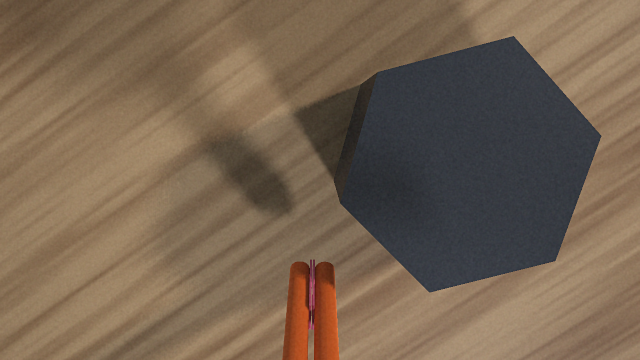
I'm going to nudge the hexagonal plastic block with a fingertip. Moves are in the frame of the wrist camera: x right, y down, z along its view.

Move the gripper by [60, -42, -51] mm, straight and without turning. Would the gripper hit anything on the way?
Yes.

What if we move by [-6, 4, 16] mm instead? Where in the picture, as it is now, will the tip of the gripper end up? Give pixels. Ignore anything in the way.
[296, 271]
